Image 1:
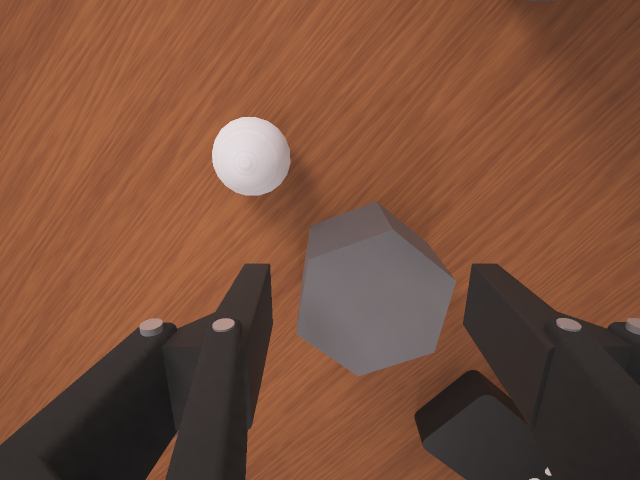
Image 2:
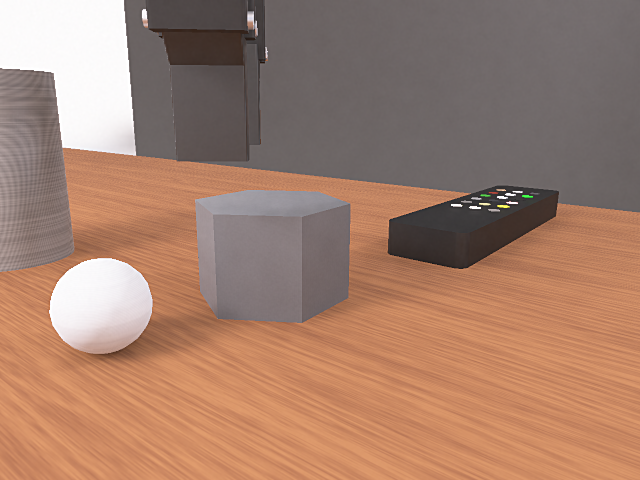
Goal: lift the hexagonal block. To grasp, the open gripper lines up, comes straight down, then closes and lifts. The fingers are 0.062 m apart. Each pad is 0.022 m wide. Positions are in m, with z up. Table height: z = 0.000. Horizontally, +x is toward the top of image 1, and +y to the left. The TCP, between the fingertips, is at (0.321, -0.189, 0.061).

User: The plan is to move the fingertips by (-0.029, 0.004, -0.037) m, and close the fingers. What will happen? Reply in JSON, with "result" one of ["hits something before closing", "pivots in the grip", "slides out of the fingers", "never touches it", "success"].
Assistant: {"result": "hits something before closing"}
